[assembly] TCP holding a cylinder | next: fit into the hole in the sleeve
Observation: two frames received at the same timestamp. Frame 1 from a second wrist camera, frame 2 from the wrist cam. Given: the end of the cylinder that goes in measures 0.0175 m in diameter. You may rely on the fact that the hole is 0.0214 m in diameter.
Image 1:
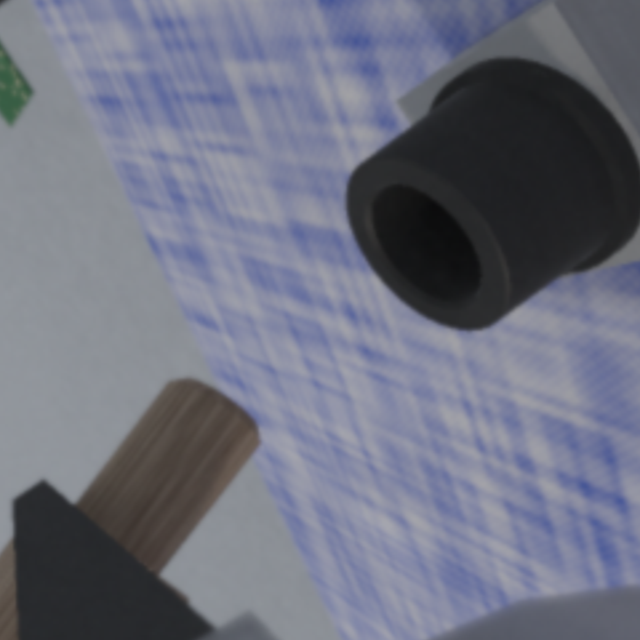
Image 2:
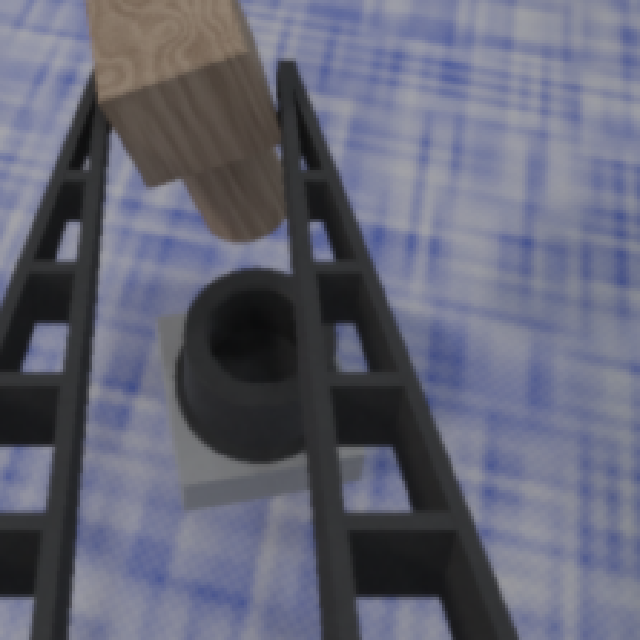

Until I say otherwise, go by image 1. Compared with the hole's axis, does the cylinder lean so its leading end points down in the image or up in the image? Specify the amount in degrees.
up, 17 degrees
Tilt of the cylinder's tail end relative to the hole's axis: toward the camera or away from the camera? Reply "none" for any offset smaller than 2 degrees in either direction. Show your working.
If it were straight, the cylinder would be seen about 73° from end-on
It's seen about 79° from end-on
Its tail end leans 79 - 73 = 6° away from the camera, so its leading end points toward the camera
Answer: away
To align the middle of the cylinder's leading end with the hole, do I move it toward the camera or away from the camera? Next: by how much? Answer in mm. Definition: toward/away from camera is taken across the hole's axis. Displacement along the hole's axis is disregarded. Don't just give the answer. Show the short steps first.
Image 1: leading end at [221, 402], hole at [420, 247]
Image 2: leading end at [250, 208], hole at [259, 333]
Let g be the gap along the axis, d the offset away from image 1's camera, and s the offset downward in image 1
s ≈ 1.3 mm
In image 1 it looks 34.6 mm out along the axis: 0.88 g + 0.48 d = 34.6
In image 2 it looks 21.9 mm out along the axis: 0.49 g + 0.78 d - 0.39 s = 21.9
Solving: g = 36.0 mm, d = 6.1 mm
Answer: toward, 6.1 mm
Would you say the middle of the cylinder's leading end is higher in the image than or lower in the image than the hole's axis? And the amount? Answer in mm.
lower, 1.3 mm
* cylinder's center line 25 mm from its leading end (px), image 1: [125, 528]
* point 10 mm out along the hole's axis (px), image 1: [366, 286]
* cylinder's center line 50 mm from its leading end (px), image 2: [164, 28]
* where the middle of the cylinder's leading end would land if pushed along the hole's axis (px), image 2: [243, 311]
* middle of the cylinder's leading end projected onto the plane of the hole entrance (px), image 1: [409, 265]
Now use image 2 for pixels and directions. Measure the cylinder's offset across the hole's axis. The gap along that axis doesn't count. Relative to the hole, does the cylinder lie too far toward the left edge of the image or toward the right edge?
It lies too far toward the left edge.
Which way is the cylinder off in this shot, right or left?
It's off to the left.
